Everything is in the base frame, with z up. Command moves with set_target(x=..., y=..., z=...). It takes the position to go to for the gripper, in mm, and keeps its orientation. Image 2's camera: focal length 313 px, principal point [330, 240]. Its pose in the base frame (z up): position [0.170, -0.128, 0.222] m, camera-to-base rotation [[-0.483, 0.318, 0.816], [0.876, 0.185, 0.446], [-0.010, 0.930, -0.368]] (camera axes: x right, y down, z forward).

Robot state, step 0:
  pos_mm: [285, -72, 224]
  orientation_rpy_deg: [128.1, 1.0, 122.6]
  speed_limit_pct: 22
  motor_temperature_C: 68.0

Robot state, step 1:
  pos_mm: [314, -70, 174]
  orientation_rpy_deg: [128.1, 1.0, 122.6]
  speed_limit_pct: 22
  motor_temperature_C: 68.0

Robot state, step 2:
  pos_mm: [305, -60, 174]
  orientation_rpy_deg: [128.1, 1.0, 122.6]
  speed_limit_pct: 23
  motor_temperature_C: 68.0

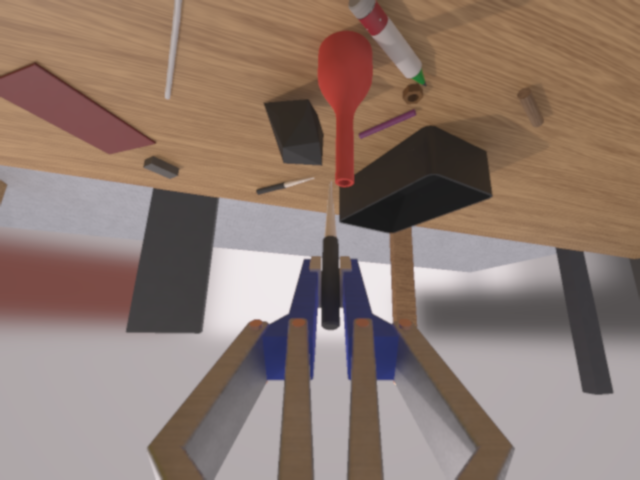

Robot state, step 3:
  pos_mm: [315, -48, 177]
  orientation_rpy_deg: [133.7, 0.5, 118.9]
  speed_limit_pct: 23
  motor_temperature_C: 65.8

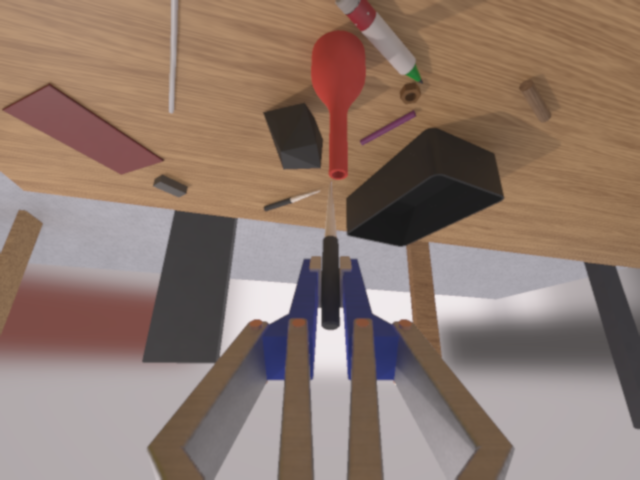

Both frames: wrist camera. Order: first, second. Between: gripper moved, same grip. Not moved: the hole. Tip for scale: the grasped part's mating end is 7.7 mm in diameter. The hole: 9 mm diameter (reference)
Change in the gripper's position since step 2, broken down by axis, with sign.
[10, 12, 3]

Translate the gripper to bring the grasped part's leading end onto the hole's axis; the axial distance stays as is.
set_target(x=307, y=-46, z=177)

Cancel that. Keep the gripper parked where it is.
set_target(x=315, y=-48, z=177)

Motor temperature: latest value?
65.8 C
